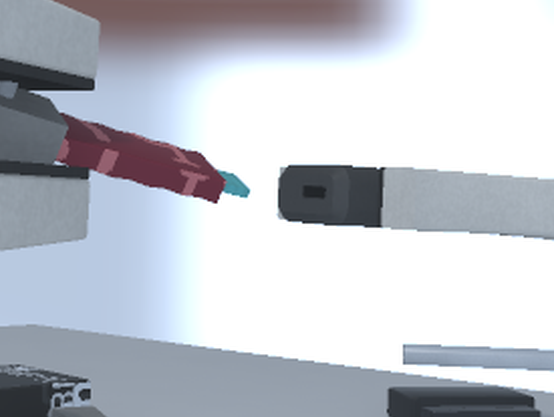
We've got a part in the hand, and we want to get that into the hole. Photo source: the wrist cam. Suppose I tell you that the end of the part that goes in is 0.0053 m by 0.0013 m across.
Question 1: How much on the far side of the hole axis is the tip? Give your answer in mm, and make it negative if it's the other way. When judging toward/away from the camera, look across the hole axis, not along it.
-17

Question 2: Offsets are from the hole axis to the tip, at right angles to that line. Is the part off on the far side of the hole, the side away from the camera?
No

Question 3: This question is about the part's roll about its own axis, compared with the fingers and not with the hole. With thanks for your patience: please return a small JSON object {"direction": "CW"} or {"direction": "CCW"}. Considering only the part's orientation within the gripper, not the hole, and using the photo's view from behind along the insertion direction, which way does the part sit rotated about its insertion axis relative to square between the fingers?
{"direction": "CW"}

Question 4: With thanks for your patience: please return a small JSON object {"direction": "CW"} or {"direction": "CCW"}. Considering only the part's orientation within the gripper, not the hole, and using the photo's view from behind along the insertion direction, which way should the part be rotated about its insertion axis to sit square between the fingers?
{"direction": "CCW"}

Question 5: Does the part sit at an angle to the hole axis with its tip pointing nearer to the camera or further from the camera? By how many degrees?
2° nearer

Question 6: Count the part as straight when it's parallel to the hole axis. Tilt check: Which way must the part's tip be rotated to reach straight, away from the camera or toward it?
The tip must be rotated 2° away from the camera.

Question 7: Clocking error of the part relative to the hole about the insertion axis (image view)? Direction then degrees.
CW 25 deg

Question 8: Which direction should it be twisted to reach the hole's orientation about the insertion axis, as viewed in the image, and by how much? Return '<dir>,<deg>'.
counterclockwise,25

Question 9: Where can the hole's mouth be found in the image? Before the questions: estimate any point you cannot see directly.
x=313, y=192

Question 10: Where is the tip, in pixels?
x=241, y=186

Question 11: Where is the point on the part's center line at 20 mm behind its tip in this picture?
x=112, y=151

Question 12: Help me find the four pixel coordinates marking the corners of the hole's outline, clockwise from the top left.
x=303, y=186, x=325, y=187, x=324, y=198, x=302, y=196

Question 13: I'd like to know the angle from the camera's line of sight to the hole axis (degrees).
50

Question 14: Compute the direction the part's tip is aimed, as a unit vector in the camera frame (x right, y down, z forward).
[0.84, 0.23, 0.49]

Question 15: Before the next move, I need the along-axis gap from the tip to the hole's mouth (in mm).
27

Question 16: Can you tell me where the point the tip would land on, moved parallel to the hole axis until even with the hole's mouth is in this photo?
x=384, y=195

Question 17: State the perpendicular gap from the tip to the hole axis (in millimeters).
17
